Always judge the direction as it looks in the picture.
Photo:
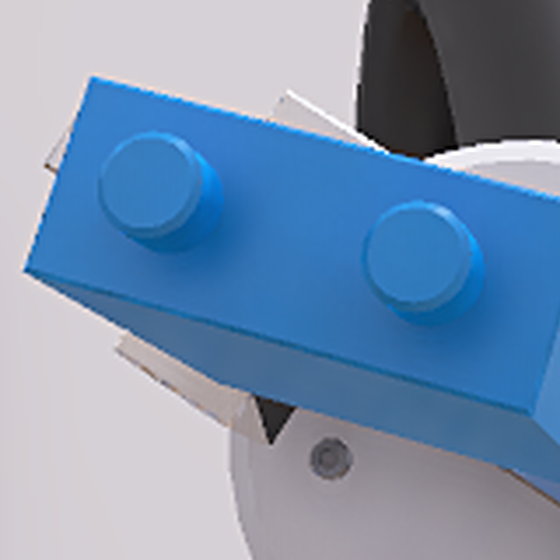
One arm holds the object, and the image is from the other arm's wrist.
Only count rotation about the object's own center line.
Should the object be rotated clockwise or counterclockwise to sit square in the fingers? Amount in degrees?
16.7 degrees clockwise
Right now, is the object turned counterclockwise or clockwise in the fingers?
Counterclockwise
